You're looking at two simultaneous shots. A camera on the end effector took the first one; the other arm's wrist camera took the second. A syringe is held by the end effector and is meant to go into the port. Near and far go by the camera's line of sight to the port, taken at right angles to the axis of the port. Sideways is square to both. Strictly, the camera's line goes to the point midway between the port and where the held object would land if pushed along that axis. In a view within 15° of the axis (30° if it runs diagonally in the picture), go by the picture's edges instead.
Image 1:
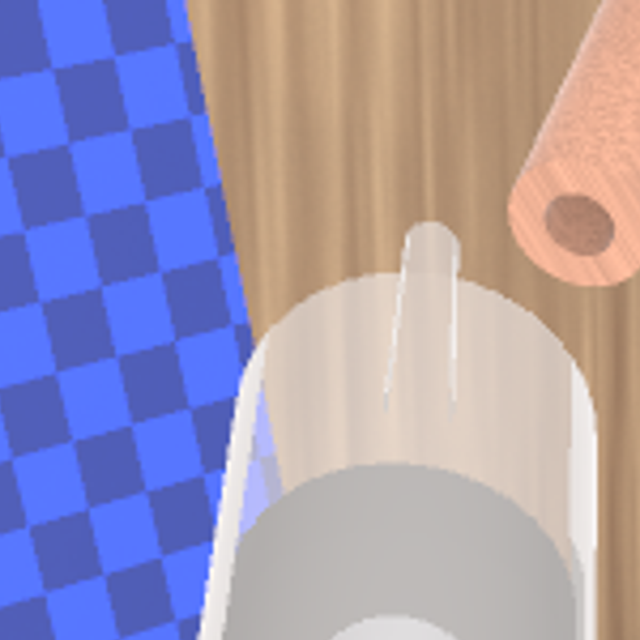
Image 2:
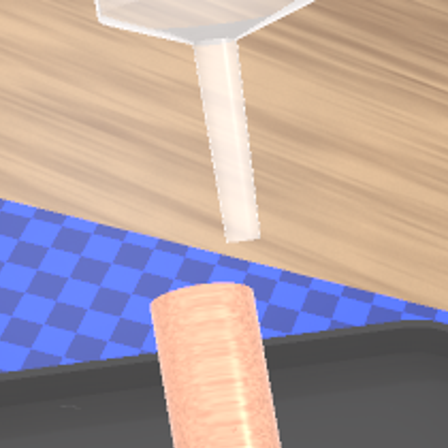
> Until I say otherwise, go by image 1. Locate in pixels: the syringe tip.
(431, 245)
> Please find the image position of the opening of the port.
(579, 224)
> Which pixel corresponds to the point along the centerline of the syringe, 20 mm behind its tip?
(417, 422)
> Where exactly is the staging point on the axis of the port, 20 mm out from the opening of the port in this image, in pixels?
(487, 427)
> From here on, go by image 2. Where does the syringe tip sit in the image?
(243, 240)
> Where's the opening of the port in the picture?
(201, 299)
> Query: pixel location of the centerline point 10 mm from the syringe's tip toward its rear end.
(228, 133)
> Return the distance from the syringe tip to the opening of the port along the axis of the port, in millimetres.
6.9
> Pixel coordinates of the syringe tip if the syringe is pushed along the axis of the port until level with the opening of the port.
(255, 309)
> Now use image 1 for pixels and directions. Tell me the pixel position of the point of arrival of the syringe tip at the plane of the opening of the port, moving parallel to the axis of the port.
(464, 179)
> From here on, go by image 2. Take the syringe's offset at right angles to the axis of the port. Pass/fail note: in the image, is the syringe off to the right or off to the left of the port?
Off to the right
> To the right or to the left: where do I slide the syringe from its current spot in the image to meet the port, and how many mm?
To the left, 4.8 mm
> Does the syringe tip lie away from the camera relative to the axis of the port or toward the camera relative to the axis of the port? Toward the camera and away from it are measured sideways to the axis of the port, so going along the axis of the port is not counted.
Away
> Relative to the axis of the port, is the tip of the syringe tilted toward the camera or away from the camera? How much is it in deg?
18 deg away
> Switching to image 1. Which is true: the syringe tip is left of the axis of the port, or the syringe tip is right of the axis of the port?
Left
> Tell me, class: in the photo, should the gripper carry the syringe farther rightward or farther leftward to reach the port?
It should carry it farther rightward.
